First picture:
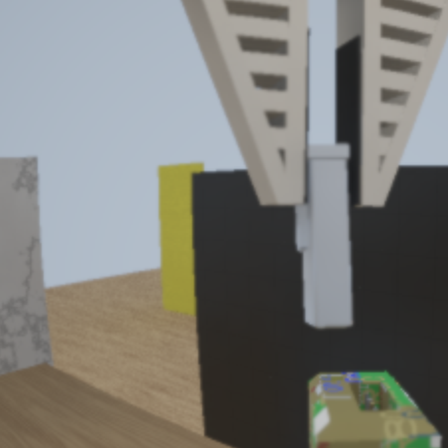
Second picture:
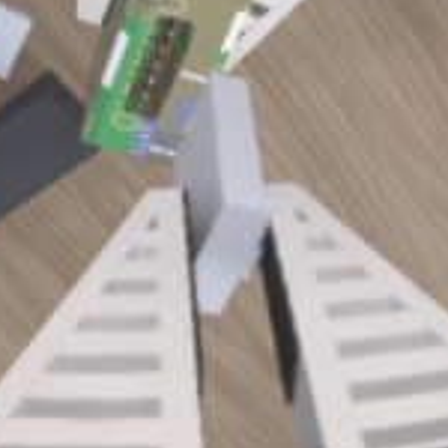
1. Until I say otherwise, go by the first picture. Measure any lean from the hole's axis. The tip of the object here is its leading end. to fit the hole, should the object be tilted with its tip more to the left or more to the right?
left
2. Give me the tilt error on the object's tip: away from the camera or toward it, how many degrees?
Toward the camera, 5°
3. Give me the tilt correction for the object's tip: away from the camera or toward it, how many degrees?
Away from the camera, 5°
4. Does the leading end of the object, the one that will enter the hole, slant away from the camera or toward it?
toward
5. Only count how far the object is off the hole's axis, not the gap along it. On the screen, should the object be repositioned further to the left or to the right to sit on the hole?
It should be repositioned further to the right.
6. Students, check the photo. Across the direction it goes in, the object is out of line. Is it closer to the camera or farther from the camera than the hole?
Closer
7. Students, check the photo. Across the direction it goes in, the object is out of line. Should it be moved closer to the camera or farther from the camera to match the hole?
Farther
